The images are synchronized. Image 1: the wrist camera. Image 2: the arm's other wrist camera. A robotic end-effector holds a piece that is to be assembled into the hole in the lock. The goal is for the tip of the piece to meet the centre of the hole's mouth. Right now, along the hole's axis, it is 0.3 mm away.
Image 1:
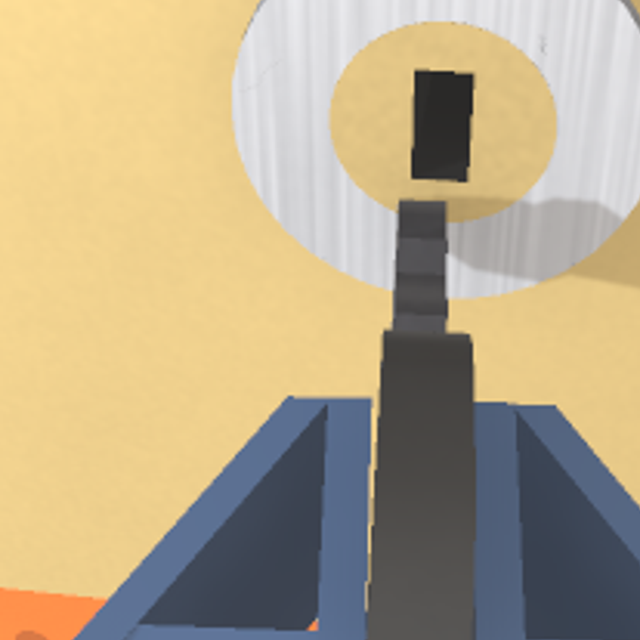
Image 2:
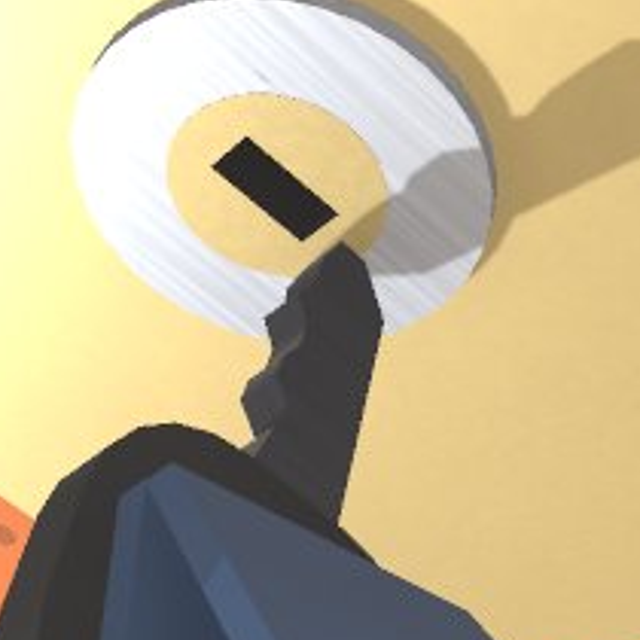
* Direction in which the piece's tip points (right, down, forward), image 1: [0.07, -0.71, 0.71]
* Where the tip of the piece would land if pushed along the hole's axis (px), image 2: (337, 259)
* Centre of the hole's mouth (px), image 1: (442, 127)
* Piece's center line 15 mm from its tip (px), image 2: (285, 456)
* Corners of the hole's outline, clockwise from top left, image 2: (210, 166), (246, 134), (339, 213), (301, 242)
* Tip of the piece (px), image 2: (336, 263)
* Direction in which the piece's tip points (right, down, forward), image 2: [0.24, -0.76, 0.61]
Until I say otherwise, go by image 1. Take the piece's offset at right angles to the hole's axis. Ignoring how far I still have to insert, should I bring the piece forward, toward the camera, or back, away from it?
I should bring it forward.
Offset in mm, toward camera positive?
-5.5 mm
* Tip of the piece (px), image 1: (421, 214)
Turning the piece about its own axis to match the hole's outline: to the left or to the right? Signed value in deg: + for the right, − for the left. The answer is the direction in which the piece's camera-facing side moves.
-2
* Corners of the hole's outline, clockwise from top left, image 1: (414, 68), (474, 72), (468, 182), (411, 178)
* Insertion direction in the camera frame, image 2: [0.29, -0.79, 0.54]
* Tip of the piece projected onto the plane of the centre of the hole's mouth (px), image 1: (421, 211)
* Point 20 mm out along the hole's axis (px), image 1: (398, 370)
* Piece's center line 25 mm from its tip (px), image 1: (412, 539)
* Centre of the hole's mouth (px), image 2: (275, 190)
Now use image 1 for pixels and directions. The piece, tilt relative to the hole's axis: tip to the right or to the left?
Left
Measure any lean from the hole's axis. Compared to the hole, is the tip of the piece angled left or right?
Left.
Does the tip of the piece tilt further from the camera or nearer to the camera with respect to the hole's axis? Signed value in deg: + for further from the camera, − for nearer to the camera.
1
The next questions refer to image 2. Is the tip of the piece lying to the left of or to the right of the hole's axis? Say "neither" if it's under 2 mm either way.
Right
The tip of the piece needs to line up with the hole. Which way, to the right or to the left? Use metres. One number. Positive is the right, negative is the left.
-0.0044
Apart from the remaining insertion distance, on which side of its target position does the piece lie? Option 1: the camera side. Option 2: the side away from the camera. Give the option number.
2
